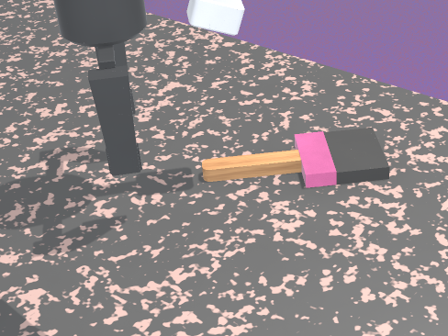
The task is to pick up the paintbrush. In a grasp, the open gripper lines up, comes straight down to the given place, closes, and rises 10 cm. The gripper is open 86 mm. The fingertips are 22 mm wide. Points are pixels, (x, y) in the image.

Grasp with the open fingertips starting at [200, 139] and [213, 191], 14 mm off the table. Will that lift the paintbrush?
No.
